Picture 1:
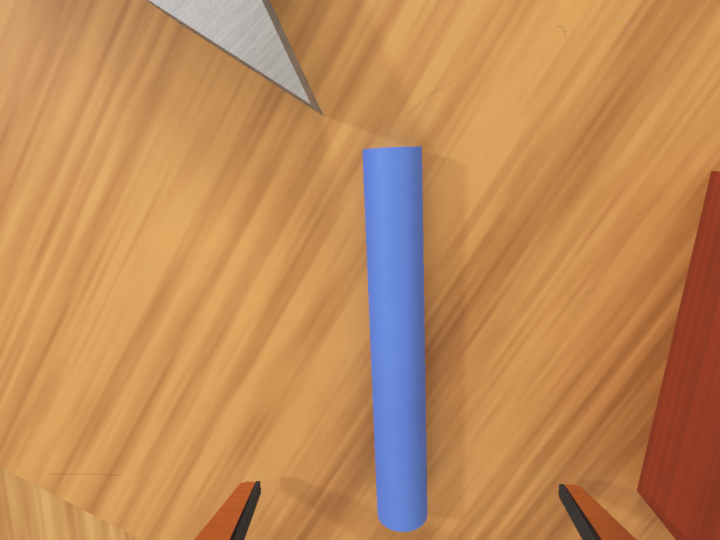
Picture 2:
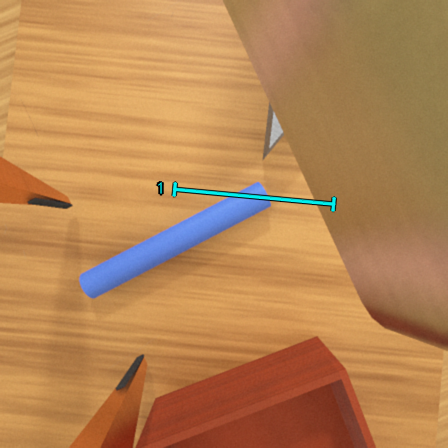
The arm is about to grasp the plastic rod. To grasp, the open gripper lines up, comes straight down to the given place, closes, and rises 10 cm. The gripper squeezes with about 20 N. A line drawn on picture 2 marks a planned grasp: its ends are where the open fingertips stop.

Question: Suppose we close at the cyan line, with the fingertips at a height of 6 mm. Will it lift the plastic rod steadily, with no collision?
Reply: No
